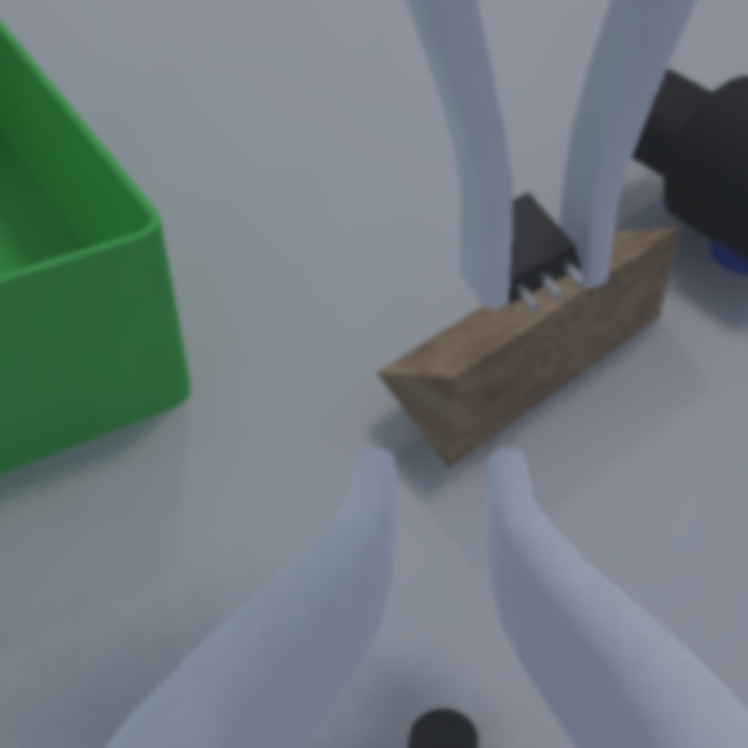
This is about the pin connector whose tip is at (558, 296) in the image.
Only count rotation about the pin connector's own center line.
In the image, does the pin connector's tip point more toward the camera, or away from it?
toward
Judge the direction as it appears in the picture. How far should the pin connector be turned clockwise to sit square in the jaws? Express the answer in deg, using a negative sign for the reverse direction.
18
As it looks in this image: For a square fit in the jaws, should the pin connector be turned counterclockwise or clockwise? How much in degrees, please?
18° clockwise
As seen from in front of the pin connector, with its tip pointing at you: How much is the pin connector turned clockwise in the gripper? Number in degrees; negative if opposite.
-18
